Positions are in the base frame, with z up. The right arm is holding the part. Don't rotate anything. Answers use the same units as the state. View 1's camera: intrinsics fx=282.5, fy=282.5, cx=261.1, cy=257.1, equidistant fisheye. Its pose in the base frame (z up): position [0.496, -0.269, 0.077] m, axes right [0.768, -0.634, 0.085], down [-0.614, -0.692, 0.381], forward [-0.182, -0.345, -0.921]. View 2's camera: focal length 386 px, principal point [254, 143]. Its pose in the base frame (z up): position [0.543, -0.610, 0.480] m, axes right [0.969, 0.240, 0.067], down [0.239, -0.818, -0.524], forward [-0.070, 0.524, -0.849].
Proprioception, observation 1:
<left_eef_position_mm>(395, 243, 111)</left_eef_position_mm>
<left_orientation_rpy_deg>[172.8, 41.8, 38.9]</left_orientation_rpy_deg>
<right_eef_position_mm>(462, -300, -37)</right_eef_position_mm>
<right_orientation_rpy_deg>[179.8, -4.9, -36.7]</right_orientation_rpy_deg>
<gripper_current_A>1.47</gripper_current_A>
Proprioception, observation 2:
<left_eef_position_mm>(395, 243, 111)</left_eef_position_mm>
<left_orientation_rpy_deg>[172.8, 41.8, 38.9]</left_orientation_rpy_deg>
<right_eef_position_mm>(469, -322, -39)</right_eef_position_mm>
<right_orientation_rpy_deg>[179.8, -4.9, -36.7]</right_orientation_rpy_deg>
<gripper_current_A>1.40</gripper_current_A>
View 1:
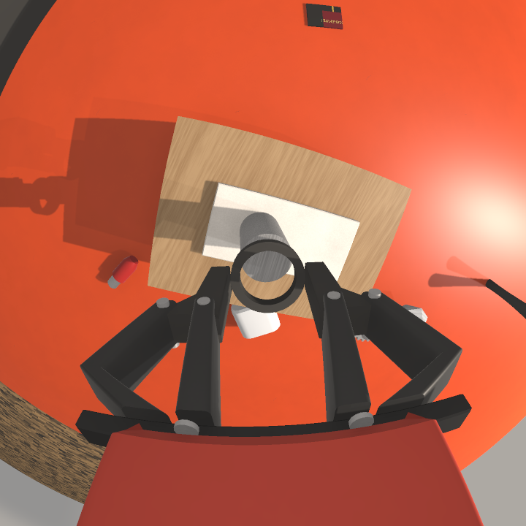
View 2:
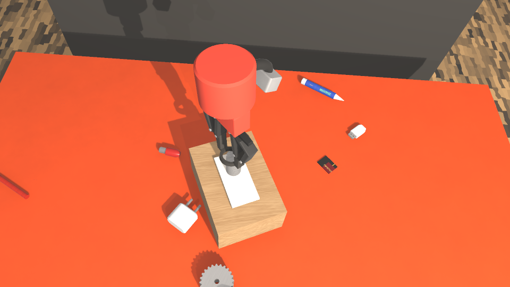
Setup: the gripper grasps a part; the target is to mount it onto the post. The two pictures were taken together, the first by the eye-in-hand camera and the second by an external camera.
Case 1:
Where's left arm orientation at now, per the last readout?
[172.8, 41.8, 38.9]
